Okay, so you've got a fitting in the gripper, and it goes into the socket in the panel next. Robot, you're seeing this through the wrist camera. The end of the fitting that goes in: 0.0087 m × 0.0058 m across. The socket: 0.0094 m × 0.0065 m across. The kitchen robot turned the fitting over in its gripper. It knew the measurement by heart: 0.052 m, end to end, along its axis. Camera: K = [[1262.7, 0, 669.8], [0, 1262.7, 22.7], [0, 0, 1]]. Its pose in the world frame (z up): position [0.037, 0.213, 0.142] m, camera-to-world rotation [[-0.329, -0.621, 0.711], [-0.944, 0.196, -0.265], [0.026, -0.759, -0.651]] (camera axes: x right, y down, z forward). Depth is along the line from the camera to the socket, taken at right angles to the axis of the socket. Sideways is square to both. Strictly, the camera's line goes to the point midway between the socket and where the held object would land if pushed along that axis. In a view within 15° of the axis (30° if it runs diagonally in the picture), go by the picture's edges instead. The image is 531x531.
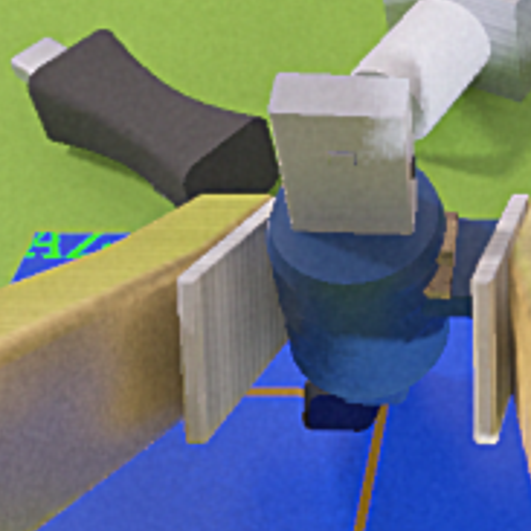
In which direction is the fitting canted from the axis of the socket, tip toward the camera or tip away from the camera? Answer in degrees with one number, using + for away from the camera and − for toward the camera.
8
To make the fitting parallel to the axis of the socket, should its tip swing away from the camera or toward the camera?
Toward
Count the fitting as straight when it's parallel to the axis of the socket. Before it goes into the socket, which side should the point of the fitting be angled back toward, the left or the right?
It should be angled back toward the right.
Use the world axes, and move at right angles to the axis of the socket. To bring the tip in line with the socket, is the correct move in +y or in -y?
+y
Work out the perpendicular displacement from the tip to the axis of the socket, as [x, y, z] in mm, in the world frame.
[-0.6, 4.2, 0.0]
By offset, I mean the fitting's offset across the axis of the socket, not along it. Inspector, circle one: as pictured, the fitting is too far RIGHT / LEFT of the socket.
Right
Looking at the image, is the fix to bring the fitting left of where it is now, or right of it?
The fix is to bring it left.
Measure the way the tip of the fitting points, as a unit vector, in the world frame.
[0.15, 0.04, -0.99]
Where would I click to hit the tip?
(377, 381)
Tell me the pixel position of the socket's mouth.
(342, 403)
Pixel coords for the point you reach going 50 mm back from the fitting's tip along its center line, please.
(341, 108)
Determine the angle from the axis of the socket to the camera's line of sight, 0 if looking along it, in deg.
35°
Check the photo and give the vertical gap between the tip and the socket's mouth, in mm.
1.6 mm
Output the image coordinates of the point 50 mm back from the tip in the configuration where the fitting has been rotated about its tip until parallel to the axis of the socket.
(305, 52)
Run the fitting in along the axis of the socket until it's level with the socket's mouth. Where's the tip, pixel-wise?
(379, 389)
